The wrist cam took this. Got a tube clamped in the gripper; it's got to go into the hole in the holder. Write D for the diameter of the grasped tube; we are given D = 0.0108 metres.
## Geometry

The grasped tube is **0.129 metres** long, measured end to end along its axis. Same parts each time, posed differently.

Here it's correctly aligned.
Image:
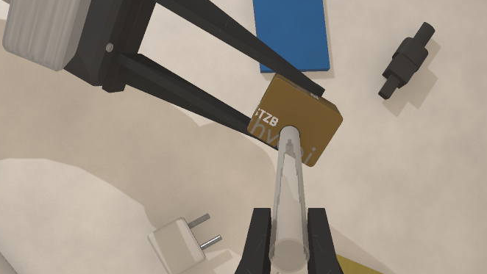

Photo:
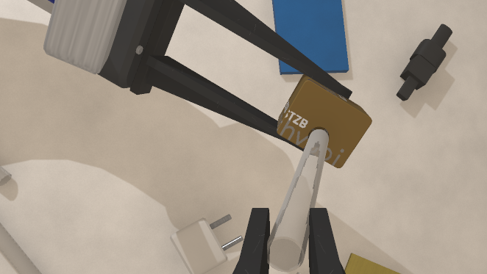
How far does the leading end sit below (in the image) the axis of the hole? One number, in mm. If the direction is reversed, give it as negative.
0.1
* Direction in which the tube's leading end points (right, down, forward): [0.15, -0.40, 0.91]

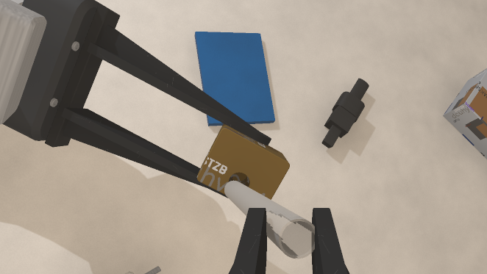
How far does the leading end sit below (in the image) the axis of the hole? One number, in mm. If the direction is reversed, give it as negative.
3.9
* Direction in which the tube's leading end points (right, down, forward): [-0.25, -0.15, 0.96]

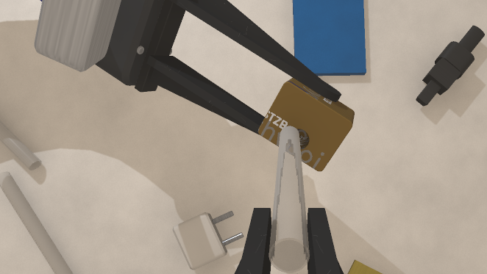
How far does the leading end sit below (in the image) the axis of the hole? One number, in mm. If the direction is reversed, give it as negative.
-2.2
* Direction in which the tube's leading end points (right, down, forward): [0.01, -0.41, 0.91]

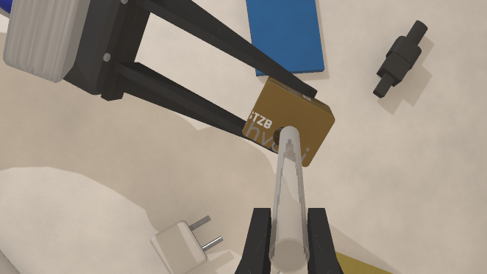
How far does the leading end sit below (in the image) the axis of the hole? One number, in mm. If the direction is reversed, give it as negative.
-2.3
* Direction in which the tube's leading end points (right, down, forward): [0.01, -0.41, 0.91]

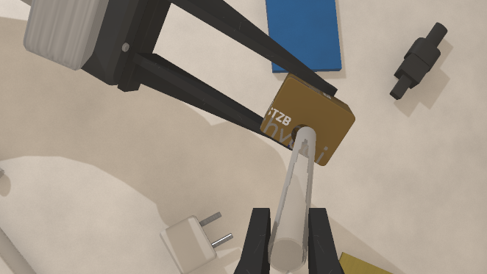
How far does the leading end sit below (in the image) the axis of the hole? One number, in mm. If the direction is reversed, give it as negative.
0.2
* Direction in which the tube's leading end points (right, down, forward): [0.09, -0.41, 0.91]

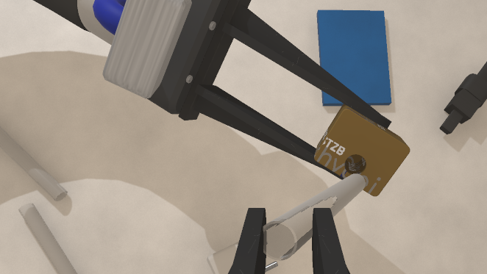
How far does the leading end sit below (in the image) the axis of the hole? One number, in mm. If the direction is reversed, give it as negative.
9.4
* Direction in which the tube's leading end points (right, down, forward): [0.32, -0.18, 0.93]

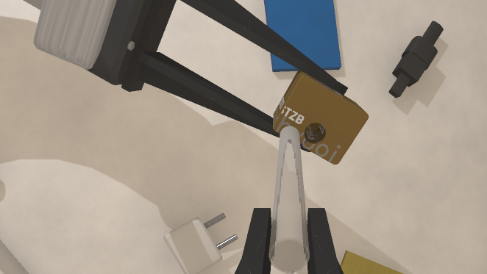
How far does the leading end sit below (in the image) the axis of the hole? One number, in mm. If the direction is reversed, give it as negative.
1.1
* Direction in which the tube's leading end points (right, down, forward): [0.01, -0.41, 0.91]
